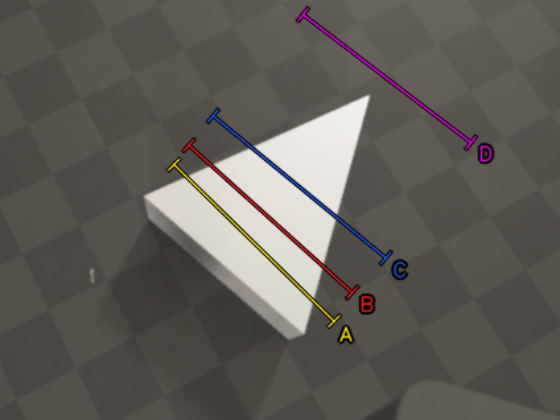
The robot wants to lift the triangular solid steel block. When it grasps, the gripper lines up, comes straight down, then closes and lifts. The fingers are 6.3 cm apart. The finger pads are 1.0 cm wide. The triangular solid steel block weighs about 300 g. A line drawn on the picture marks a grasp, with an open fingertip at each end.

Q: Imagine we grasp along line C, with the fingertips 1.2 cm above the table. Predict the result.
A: It's held firmly, and lifts cleanly.
